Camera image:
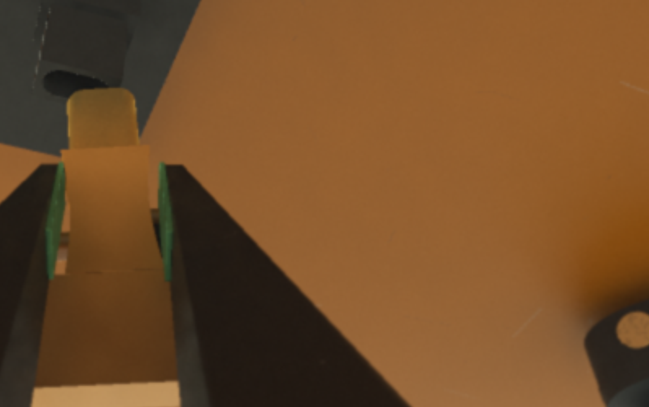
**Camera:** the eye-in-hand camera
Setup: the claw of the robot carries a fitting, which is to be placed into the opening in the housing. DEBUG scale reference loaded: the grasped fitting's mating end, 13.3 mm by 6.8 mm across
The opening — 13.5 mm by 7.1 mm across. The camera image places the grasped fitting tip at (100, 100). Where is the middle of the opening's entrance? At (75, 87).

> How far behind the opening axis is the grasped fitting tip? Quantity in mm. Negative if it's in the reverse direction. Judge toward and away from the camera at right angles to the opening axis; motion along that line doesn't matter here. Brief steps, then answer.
Leading end at (100, 100), opening at (75, 87)
Gap along the axis ≈ 2.0 mm
Pushed straight in, it lands at (101, 93)
Its miss has a component of 1.8 px away from the viewer
Scale that way ≈ 3.65 px/mm
Offset = 1.8 / 3.65 = 0.5 mm
=> 0.5

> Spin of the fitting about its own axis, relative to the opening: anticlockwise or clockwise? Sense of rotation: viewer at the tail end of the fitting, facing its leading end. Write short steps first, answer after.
Across its leading end, its midline runs from (69, 102) to (132, 98)
Matched to the opening, that would run from (70, 96) to (131, 103)
So it's rolled about 15° anticlockwise
=> anticlockwise

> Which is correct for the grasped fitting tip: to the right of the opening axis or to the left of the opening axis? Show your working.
Leading end at (100, 100), opening at (75, 87)
Gap along the axis ≈ 2.0 mm
Pushed straight in, it lands at (101, 93)
Its miss has a component of 26.3 px to the right
Scale that way ≈ 5.0 px/mm
Offset = 26.3 / 5.0 = 5.3 mm
=> right

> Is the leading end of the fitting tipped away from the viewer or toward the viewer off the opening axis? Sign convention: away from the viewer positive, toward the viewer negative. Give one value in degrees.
-2
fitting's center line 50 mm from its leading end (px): (118, 333)
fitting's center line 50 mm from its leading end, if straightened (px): (73, 325)
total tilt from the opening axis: 8 degrees
